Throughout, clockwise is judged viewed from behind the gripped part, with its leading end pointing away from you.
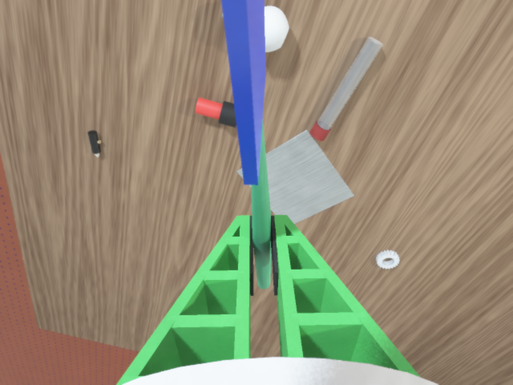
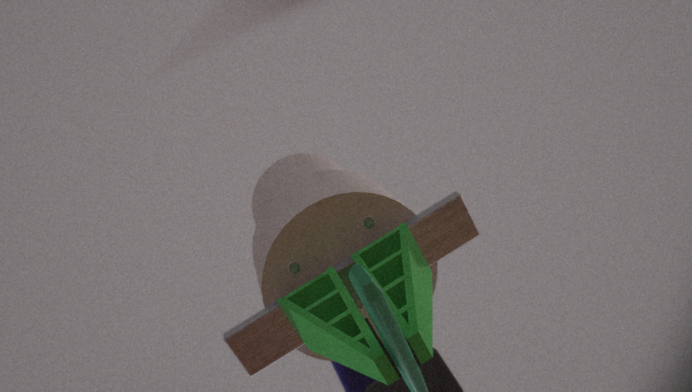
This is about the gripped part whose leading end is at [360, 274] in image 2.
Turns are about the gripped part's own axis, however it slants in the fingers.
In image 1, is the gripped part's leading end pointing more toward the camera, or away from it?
Away
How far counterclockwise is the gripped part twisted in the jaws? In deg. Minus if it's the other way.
-4
